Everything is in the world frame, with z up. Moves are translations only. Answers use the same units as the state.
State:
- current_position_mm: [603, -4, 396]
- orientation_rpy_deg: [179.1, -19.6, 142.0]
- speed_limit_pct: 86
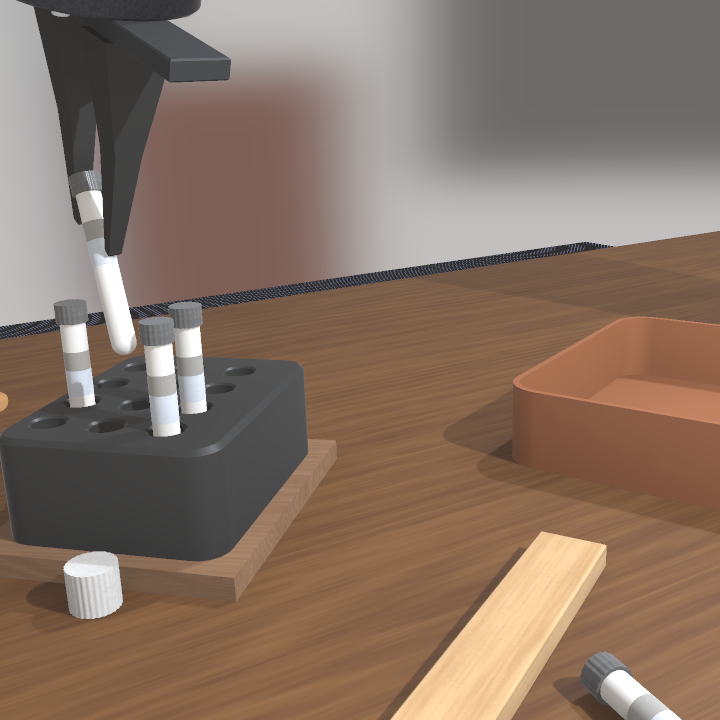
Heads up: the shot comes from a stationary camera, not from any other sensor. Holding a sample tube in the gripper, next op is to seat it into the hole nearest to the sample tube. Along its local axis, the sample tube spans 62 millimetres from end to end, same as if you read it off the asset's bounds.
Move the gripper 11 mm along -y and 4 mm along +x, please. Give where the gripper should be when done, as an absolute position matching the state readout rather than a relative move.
[607, -15, 396]
